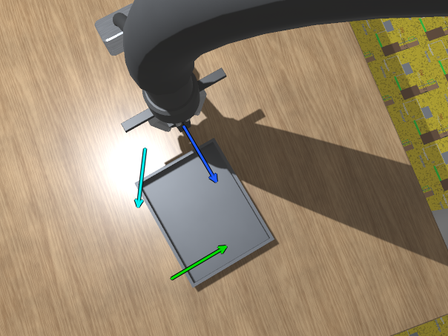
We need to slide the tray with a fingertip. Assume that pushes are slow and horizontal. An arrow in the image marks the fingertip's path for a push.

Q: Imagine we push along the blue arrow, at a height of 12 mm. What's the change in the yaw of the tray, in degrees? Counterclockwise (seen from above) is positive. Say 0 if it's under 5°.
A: -12
